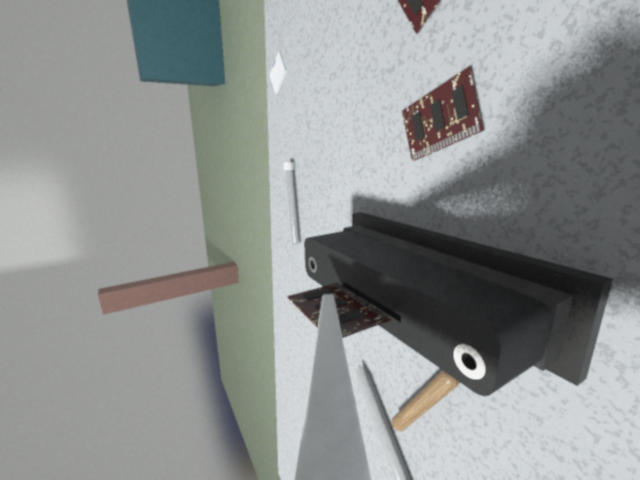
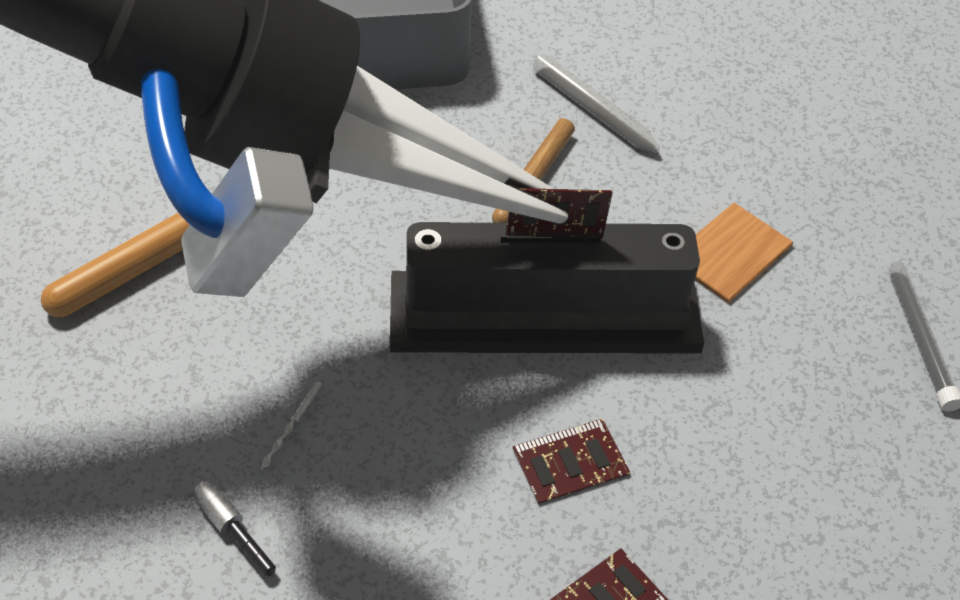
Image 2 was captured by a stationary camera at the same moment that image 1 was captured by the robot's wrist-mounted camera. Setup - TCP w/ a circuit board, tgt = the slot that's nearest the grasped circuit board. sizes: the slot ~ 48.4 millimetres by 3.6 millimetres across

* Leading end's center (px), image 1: x=361, y=299
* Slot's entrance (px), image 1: x=367, y=298
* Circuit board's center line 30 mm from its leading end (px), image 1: x=309, y=315
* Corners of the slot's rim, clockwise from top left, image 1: x=341, y=279, x=401, y=316, x=400, y=322, x=341, y=285
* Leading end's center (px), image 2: x=554, y=236
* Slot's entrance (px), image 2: x=551, y=240
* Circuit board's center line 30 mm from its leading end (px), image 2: x=561, y=192
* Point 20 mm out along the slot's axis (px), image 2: x=554, y=212
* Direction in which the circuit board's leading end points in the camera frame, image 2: [-0.07, 0.63, 0.77]
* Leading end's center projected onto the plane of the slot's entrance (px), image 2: x=553, y=240
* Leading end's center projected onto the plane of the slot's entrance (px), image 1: x=365, y=297
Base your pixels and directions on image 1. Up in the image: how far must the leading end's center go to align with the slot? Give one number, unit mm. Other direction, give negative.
-0.8
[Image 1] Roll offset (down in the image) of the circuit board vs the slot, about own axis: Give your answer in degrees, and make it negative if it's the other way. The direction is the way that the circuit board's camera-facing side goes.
-0.7
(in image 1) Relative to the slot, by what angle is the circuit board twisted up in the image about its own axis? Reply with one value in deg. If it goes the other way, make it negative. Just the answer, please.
0.7
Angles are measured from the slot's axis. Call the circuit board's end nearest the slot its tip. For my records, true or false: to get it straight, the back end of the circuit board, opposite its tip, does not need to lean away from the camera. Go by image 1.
True
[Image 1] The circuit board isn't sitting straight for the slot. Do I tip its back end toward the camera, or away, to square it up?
Toward
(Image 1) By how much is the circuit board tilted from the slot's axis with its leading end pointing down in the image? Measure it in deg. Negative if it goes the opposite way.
0.7
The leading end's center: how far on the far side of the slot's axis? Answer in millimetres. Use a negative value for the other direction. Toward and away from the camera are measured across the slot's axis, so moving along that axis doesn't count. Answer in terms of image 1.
1.0
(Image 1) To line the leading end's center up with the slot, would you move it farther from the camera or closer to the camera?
Closer
